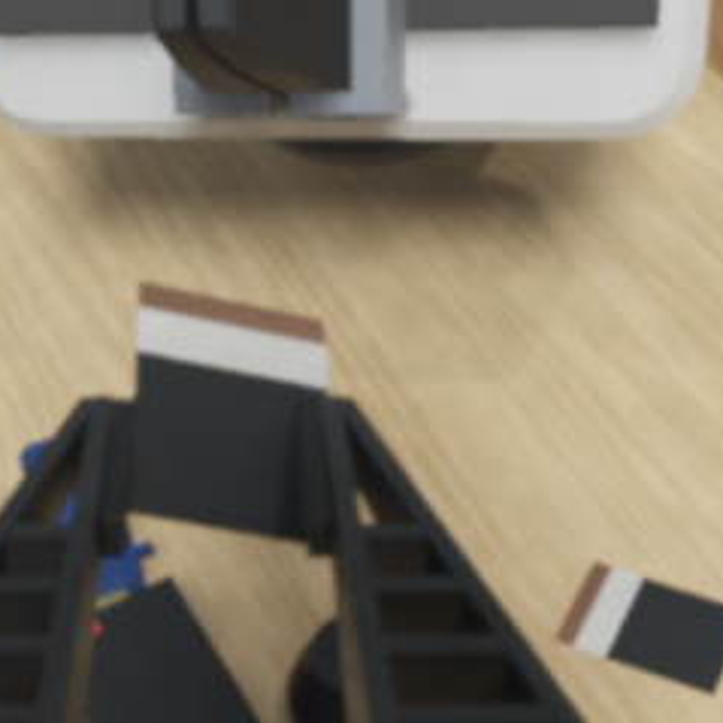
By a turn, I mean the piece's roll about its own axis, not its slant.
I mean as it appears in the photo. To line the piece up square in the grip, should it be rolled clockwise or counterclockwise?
Counterclockwise
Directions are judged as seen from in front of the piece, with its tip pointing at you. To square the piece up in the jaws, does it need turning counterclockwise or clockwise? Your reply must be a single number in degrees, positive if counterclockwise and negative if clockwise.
-17
